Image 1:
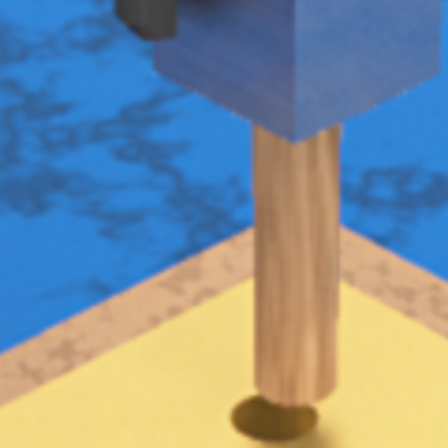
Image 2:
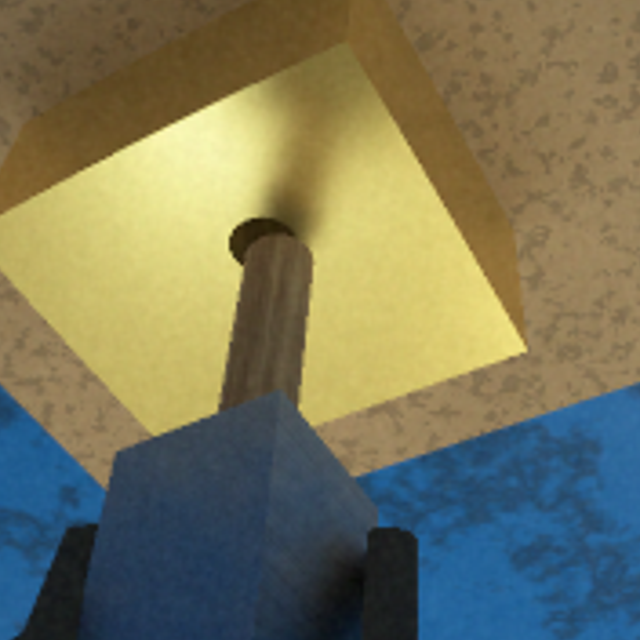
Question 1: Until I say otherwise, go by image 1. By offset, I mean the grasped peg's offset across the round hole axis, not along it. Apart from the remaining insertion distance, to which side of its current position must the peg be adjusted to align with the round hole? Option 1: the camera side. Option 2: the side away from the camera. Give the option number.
1

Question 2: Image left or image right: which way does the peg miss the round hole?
Image right

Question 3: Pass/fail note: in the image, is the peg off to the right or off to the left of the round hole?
Off to the right

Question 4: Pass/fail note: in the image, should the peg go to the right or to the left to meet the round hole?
To the left
